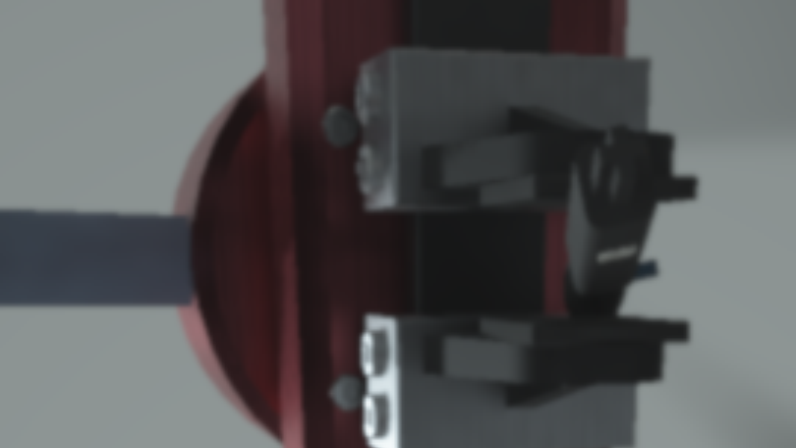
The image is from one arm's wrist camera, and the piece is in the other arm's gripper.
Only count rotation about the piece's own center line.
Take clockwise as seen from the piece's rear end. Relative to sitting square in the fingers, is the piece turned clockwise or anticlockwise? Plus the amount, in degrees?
12 degrees clockwise
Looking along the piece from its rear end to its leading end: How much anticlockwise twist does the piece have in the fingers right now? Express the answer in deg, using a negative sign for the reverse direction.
-12
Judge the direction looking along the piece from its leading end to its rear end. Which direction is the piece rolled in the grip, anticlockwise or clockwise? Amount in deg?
12 degrees anticlockwise
